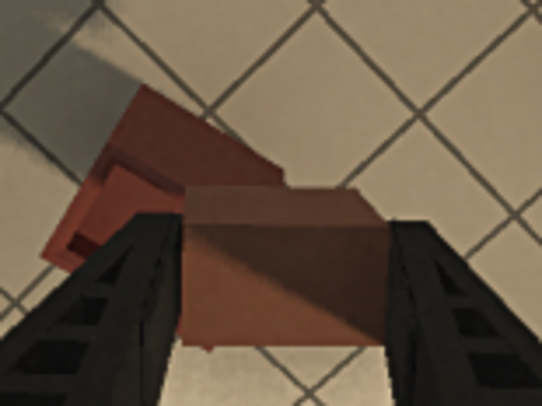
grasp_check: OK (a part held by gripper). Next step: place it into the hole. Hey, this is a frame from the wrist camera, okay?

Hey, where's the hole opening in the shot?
x=160, y=251
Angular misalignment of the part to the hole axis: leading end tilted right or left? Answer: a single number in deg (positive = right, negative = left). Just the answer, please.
-2.8
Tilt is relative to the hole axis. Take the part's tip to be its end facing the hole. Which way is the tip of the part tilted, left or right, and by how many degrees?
Left, 2.8 degrees
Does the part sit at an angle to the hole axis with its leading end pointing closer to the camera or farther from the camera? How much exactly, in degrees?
Farther, 9.3°
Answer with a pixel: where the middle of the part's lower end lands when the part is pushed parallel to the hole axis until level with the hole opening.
x=272, y=202
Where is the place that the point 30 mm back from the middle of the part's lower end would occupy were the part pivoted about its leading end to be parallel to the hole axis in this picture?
x=265, y=322
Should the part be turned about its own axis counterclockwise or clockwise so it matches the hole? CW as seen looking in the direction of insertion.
Clockwise
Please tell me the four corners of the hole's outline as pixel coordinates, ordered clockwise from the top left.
x=114, y=166, x=257, y=251, x=204, y=331, x=63, y=251
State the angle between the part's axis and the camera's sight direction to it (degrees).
11.7°
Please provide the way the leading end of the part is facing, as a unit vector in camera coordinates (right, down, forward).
[-0.09, -0.22, 0.97]
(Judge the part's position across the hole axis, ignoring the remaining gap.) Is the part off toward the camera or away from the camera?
toward the camera
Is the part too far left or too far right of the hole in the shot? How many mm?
Right, 15.9 mm
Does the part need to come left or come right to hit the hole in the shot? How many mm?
Left, 15.9 mm
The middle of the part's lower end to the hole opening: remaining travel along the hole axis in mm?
16.5 mm
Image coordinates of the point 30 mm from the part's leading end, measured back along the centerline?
x=285, y=286
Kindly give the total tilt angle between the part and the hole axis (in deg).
9.7°
